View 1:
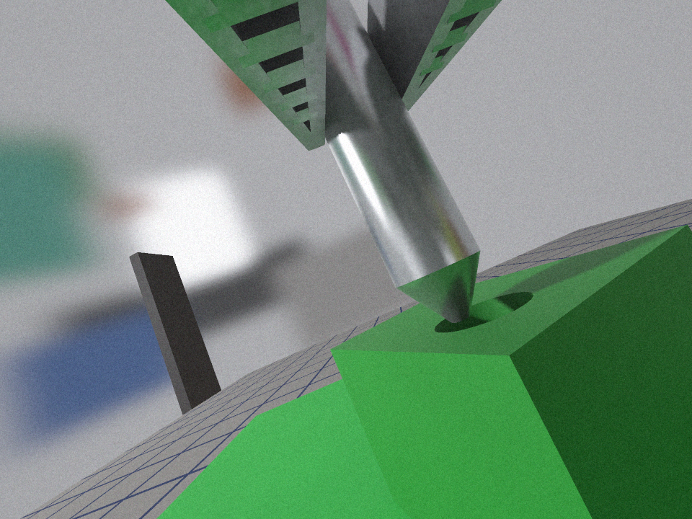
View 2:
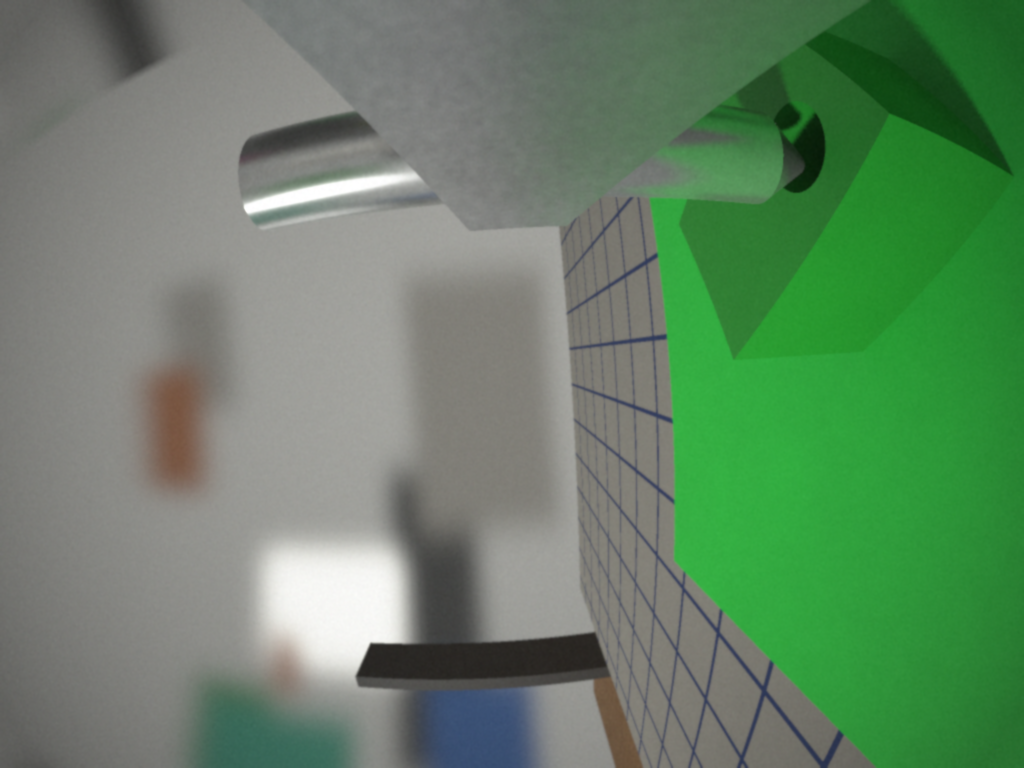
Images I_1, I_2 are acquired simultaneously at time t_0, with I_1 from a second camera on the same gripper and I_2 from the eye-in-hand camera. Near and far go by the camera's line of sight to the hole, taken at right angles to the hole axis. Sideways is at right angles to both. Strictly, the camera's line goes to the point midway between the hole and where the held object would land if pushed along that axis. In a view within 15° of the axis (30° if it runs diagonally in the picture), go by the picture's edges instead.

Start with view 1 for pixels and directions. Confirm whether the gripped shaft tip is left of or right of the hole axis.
left
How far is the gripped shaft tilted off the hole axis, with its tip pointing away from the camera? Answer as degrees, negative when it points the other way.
0
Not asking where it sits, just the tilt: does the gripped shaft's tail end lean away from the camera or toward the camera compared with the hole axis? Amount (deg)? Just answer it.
0°
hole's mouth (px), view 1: (480, 311)
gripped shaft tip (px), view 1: (460, 319)
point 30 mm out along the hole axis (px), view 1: (405, 163)
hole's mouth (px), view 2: (794, 146)
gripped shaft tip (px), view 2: (798, 164)
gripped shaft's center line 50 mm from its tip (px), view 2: (507, 146)
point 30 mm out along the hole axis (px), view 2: (638, 126)
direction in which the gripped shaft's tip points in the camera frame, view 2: [1.00, -0.07, 0.02]
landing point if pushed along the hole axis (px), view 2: (799, 164)
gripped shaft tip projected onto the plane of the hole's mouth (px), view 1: (461, 319)
